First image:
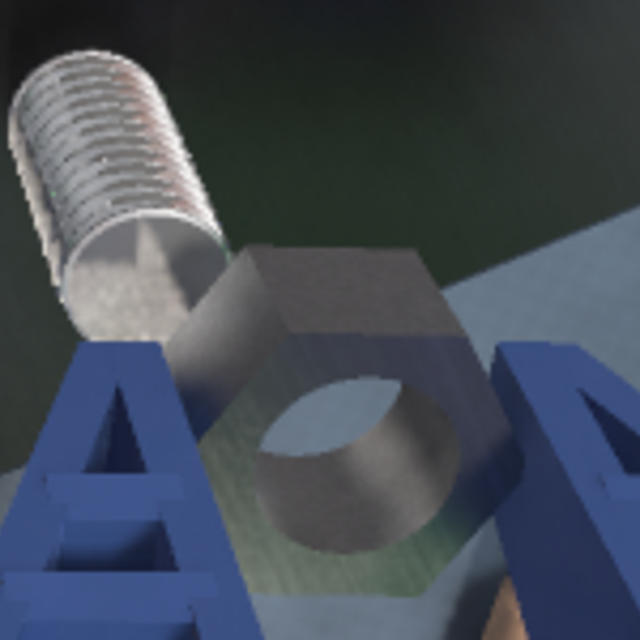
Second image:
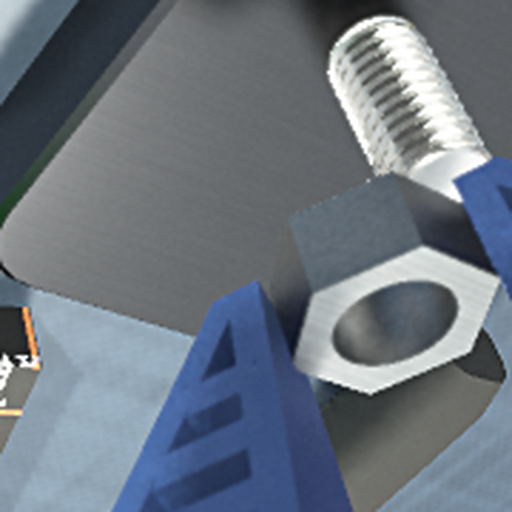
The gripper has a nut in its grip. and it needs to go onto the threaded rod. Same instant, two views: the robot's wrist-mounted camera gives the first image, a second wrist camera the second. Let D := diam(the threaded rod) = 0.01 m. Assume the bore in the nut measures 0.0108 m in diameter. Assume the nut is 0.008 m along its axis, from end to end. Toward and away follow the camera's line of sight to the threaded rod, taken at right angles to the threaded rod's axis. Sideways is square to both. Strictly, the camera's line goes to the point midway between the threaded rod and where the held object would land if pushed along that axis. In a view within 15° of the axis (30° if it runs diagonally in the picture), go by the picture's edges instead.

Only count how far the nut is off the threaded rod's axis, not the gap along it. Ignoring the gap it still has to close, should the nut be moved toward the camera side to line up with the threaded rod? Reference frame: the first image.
Yes
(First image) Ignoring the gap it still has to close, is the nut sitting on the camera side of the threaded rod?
No
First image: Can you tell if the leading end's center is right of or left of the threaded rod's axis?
right
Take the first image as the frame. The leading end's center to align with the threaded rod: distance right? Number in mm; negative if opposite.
-6
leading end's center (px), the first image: [307, 372]
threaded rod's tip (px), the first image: [149, 286]
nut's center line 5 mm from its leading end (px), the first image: [335, 426]
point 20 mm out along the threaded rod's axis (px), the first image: [235, 510]
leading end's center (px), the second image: [367, 247]
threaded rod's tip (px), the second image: [445, 191]
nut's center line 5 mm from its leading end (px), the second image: [383, 291]
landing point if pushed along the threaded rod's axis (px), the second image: [353, 214]
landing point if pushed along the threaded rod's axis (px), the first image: [289, 332]
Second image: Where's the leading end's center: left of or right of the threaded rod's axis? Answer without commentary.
left
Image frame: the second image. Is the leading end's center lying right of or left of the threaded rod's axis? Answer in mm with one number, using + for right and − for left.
-8
